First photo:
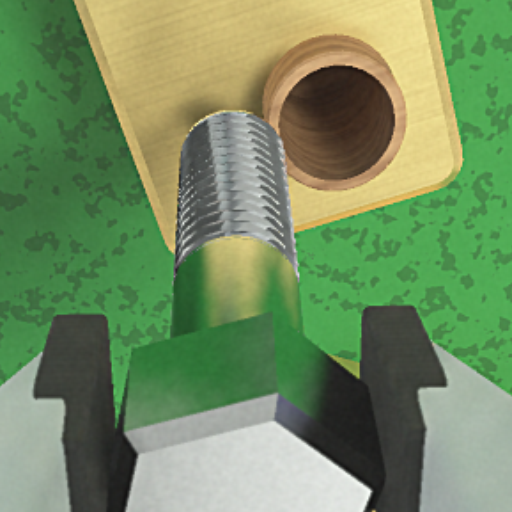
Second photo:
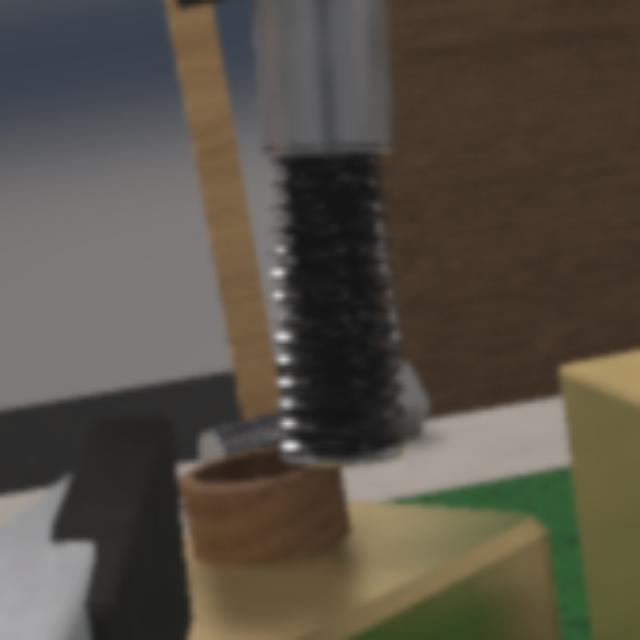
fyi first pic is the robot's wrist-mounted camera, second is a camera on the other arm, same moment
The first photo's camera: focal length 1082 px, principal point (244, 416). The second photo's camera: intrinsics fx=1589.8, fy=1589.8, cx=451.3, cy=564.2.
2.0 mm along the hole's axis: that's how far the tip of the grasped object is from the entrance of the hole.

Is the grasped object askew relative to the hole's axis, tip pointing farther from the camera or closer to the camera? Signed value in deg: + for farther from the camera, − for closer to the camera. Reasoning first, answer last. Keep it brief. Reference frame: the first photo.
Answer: Tip at (232, 157)
50 mm back along its center line: (237, 359)
If it were straight, that would be at (242, 312)
The difference has a component of 46.9 px farther from the camera
At about 8.0 px/mm, that's 46.9 / 8.0 = 5.9 mm
Its back end leans asin(5.9 / 50) = 7° that way, so its tip points closer to the camera
Answer: -7
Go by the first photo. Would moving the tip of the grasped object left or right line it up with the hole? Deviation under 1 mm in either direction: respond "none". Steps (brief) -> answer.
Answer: Tip at (232, 157), hole at (336, 124)
Gap along the axis ≈ 2.0 mm
Pushed straight in, it lands at (232, 153)
Its miss has a component of 108.0 px left
Scale that way ≈ 6.73 px/mm
Offset = 108.0 / 6.73 = 16.0 mm
Answer: Right
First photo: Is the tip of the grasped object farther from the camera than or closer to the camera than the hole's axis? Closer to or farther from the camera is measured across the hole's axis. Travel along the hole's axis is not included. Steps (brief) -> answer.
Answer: The first photo: tip at (232, 157), hole at (336, 124)
The second photo: tip at (344, 455), hole at (258, 465)
Let g be the gap along the axis, d the offset away from the first photo's camera, and s the offset to the right in the first photo
s ≈ -16.0 mm
In the first photo it looks -0.8 mm out along the axis: 0.32 g + 0.94 d + 0.14 s = -0.8
In the second photo it looks -0.7 mm out along the axis: 0.98 g + 0.13 d + 0.17 s = -0.7
Solving: g = 1.9 mm, d = 0.9 mm
Answer: Farther
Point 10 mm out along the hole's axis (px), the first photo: (344, 146)
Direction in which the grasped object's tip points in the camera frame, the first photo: [-0.02, -0.64, 0.77]
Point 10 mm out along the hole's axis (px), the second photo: (244, 389)
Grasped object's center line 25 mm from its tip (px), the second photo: (333, 247)
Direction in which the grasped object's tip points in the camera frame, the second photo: [0.04, 0.97, 0.24]
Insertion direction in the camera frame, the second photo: [0.14, 0.94, 0.30]
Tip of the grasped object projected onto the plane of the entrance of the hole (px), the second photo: (346, 471)
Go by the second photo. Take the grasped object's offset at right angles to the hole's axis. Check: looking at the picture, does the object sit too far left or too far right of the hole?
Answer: Too far right
